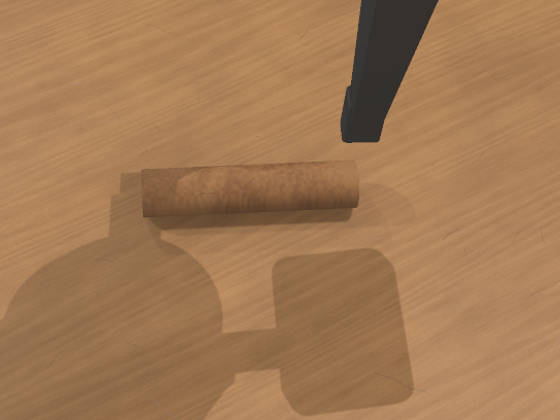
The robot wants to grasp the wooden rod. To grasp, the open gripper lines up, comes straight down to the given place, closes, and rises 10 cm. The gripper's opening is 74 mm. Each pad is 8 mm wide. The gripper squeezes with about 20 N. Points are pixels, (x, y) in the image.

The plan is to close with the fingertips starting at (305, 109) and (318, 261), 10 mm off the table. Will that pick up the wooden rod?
Yes.
